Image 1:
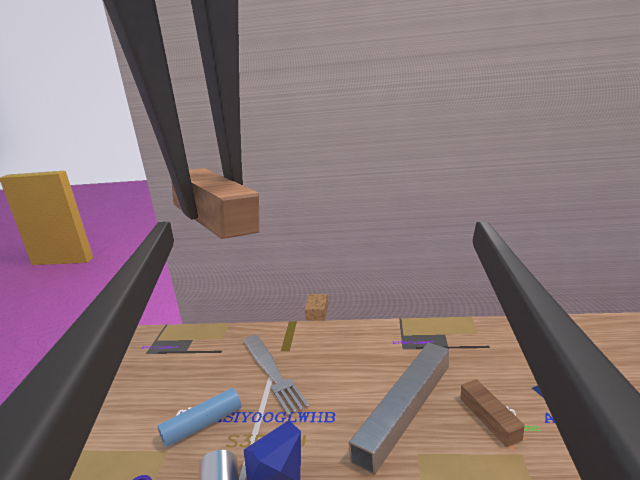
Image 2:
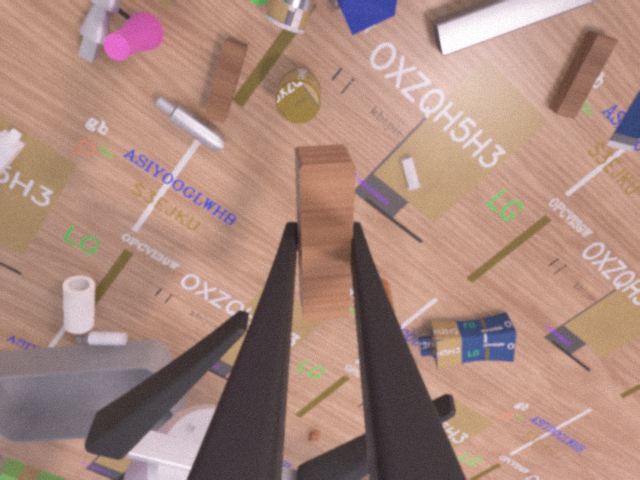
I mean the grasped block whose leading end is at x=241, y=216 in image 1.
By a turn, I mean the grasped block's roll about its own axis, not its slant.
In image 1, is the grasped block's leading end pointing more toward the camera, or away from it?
Toward

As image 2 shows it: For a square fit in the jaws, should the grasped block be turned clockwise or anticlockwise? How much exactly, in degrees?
Clockwise, 8°

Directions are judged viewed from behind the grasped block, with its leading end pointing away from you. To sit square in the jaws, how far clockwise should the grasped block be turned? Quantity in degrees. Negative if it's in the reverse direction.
8

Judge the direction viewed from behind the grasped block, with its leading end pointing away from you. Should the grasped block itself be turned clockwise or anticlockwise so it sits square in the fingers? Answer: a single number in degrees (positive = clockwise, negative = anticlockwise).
8
